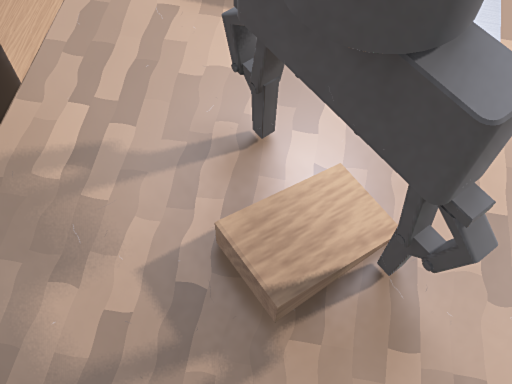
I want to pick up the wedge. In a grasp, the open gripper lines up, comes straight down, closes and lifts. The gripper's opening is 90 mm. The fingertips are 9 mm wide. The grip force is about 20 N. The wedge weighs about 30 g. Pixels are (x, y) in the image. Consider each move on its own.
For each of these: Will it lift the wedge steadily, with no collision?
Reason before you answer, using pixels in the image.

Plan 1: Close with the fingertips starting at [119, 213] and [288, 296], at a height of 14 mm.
Way in: a finger hits the wedge at [285, 300].
Answer: No.

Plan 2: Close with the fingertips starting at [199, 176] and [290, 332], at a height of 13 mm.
Way in: clear.
The fingers overlap it by 9 mm from their tips.
Width at the pads: 48 mm
Once gripped, the pads press on it head-on.
Weight: about 30 g
Center of mass: [295, 242], 27 mm horizontally from the middle of where it's gripped
The pads can hold that.
Answer: Yes.
